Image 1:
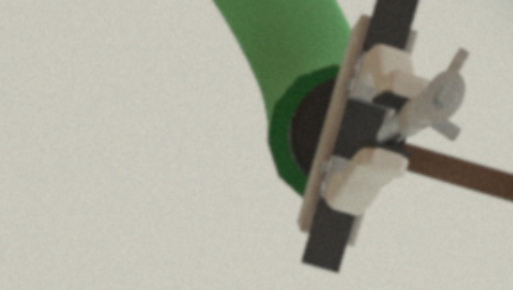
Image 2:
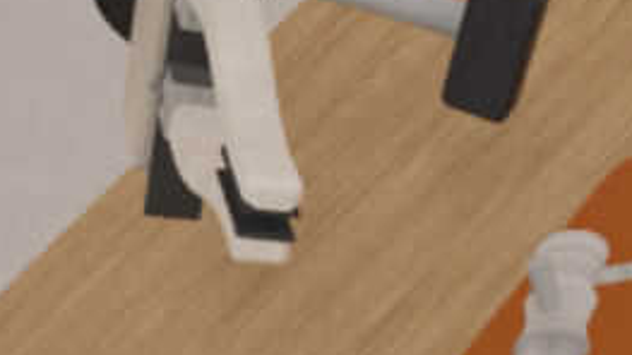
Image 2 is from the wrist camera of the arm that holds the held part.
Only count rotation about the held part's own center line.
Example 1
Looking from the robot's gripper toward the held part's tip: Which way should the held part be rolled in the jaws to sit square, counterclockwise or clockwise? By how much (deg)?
clockwise, 16 deg
